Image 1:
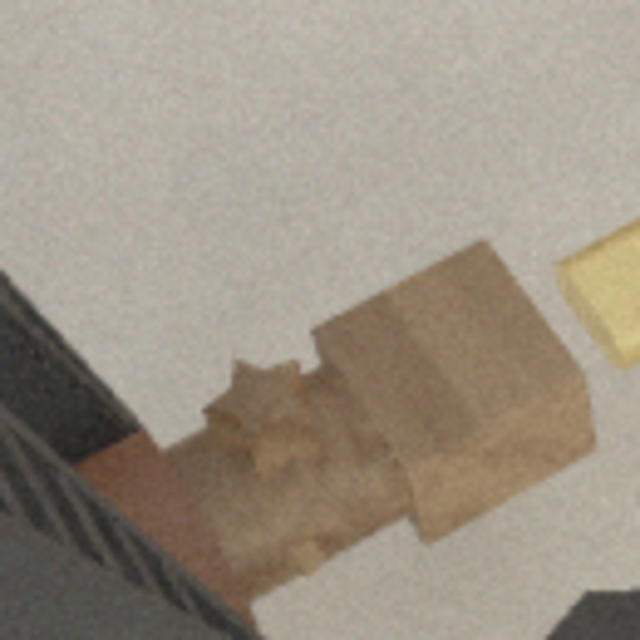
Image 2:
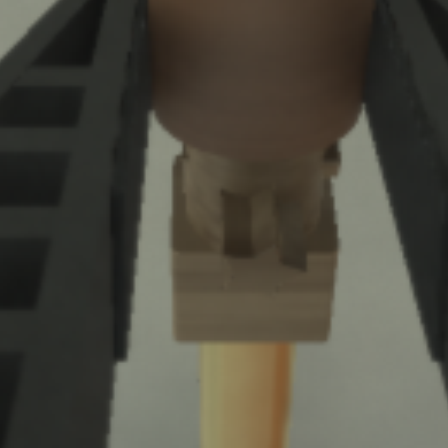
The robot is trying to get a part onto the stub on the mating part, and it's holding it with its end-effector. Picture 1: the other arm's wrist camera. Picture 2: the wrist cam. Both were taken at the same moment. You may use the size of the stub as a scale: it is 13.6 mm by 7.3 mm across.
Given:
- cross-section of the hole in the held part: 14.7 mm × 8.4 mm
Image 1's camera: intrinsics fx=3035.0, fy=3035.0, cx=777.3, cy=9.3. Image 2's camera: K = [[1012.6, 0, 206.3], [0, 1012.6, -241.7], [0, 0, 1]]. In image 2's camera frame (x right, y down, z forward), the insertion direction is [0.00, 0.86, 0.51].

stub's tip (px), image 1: [588, 317]
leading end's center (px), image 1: [541, 342]
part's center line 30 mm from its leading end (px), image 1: [265, 494]
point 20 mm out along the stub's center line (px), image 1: [408, 416]
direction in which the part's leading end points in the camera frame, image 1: [0.84, -0.44, 0.32]
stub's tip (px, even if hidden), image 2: [248, 315]
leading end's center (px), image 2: [249, 292]
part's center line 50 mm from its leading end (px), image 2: [259, 16]
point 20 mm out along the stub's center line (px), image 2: [252, 222]
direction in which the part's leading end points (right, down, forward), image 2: [0.00, 0.86, 0.51]
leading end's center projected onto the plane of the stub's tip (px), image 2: [248, 315]
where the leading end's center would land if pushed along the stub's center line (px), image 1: [588, 317]
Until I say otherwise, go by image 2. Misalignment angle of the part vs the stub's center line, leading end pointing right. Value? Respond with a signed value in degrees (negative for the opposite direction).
0
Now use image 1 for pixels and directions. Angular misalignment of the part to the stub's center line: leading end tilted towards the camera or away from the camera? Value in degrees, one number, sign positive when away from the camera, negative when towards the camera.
0
